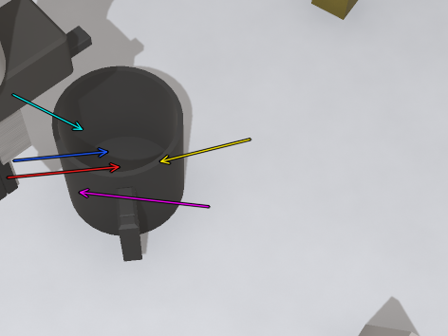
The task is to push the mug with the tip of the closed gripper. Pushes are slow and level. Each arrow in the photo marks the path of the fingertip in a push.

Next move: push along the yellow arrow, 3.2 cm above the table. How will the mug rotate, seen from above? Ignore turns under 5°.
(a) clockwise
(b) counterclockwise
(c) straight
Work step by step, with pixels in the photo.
The push goes from (249, 139) to (161, 161).
In the photo, it goes mostly left.
The center of mass is at (124, 167).
The push's line passes through the center of mass.
Pushing left, through the center of mass, slides it with almost no turn.
Answer: c
